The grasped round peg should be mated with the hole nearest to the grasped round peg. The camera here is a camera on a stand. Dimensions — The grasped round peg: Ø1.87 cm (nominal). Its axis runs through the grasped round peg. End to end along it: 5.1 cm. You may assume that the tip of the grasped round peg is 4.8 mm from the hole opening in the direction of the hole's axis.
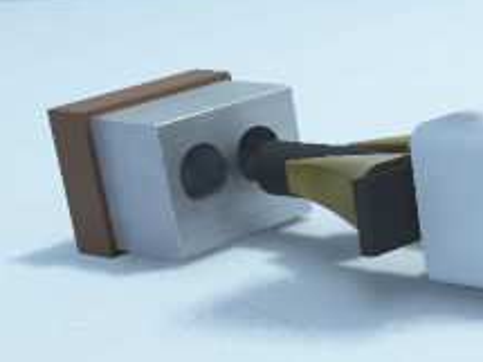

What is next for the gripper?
Shift the grasped round peg 3.8 mm toward the top of the picture and 1.4 mm nearer to the camera. Then guide it straight in.
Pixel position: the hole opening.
[259, 154]
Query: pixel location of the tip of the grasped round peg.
[271, 167]
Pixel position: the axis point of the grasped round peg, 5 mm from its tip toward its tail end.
[281, 168]
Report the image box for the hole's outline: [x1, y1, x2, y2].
[236, 125, 281, 183]
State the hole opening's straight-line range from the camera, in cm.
62.5 cm
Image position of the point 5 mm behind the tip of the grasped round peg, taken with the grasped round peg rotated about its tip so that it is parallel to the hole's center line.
[281, 168]
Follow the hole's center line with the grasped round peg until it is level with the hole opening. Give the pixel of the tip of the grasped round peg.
[261, 166]
